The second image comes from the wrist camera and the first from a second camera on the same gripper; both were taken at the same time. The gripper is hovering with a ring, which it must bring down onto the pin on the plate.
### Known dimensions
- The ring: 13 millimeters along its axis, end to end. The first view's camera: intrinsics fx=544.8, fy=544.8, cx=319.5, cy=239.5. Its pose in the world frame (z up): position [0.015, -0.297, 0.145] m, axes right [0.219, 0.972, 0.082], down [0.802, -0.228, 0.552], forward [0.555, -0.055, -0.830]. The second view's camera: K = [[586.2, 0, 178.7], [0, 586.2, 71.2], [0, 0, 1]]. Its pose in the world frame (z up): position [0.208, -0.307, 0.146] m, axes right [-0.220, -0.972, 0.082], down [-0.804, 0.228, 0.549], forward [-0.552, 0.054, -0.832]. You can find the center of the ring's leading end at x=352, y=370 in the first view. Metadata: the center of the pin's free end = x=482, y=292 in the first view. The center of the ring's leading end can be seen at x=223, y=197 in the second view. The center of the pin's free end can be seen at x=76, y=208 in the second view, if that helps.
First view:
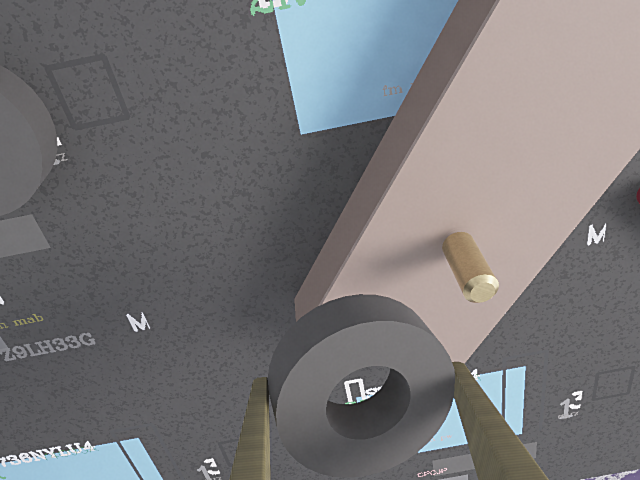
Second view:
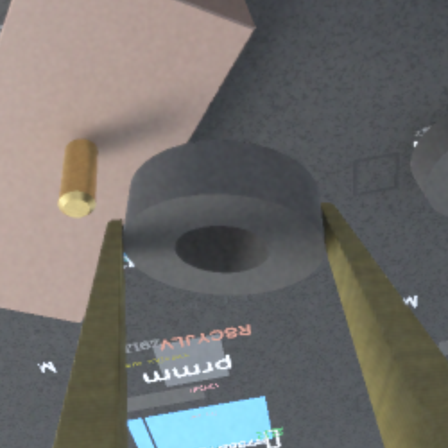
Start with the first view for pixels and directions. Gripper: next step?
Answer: Tilt the ring's tail end 12.1 degrees left and 8.3 degrees away from the camera, pivoting on its leading end. Move the ring 35.7 mm right. Then push it straight on.
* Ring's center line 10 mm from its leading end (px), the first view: x=365, y=396
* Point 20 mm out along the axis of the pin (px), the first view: x=513, y=350
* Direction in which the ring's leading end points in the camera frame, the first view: [-0.23, -0.36, 0.90]
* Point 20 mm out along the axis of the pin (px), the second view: x=70, y=278
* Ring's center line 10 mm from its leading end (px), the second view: x=222, y=239
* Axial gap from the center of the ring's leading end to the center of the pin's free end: 11.3 mm
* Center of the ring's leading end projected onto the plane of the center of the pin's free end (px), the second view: x=216, y=162
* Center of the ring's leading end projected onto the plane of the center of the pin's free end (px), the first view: x=346, y=337
